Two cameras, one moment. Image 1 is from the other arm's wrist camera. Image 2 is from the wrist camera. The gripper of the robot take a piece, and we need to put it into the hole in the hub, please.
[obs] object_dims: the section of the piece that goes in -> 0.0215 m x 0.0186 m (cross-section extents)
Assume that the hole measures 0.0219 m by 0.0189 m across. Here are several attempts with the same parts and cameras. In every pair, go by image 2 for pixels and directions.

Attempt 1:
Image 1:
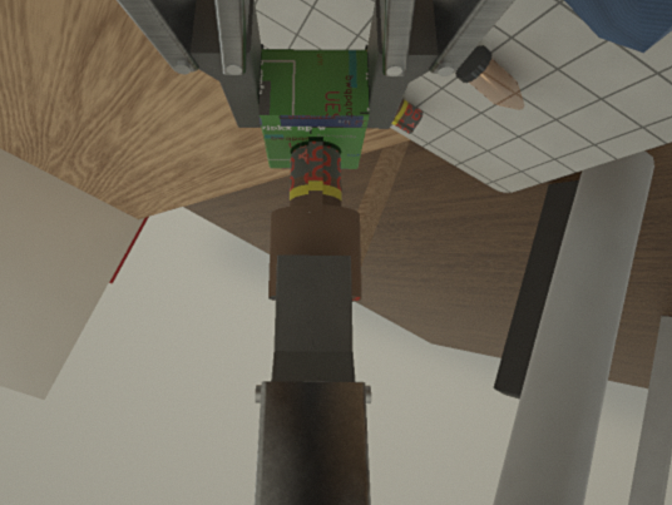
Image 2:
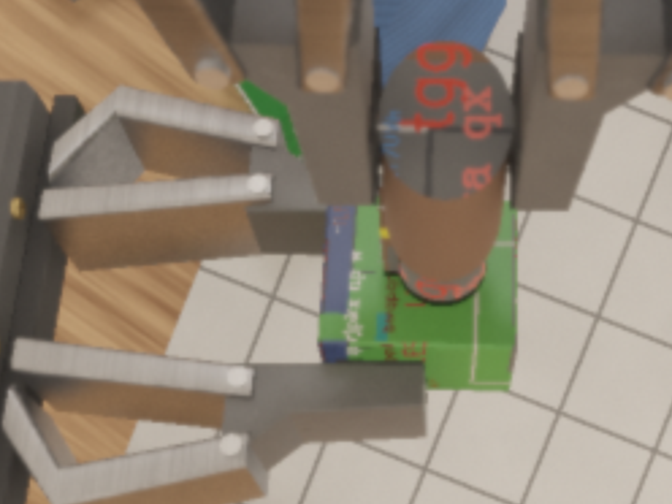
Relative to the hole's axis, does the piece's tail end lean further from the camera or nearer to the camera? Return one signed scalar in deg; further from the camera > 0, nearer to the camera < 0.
0

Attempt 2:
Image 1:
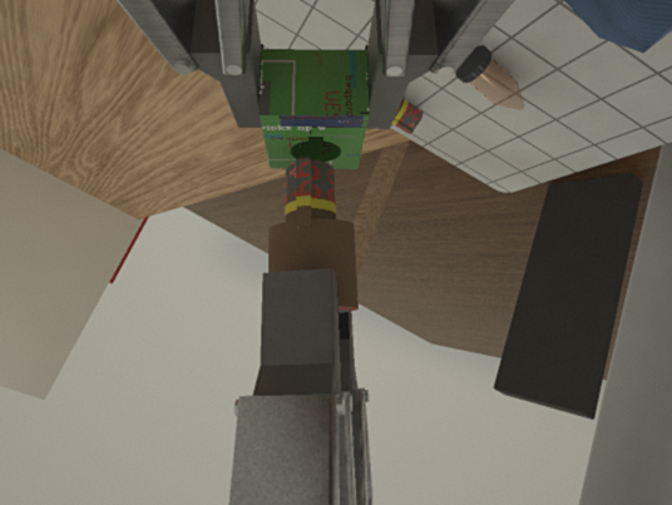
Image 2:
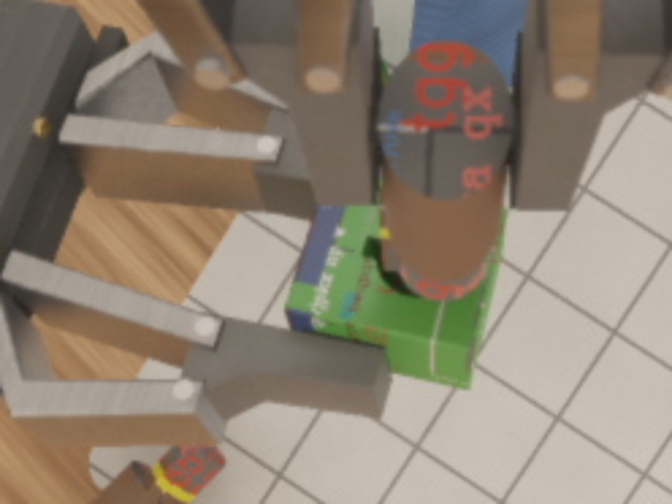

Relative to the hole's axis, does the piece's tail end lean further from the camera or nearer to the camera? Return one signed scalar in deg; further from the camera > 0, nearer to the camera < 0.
2

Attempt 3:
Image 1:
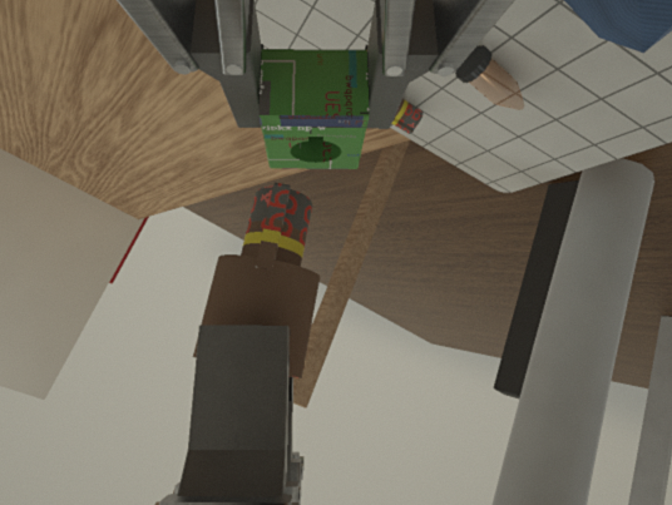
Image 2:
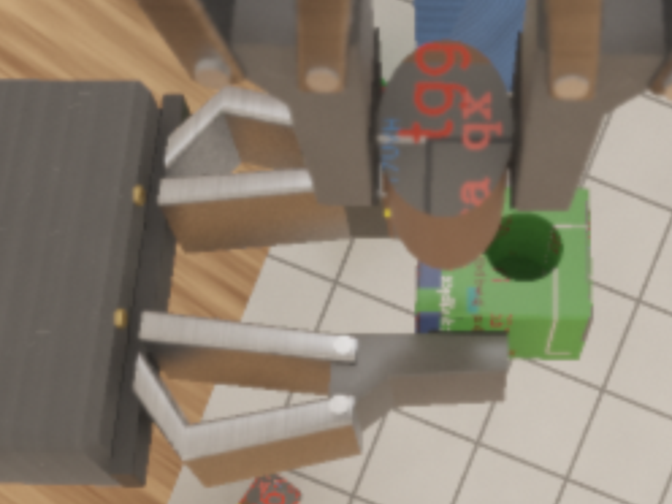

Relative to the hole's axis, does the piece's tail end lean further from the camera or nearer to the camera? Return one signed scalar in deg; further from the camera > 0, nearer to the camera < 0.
-10
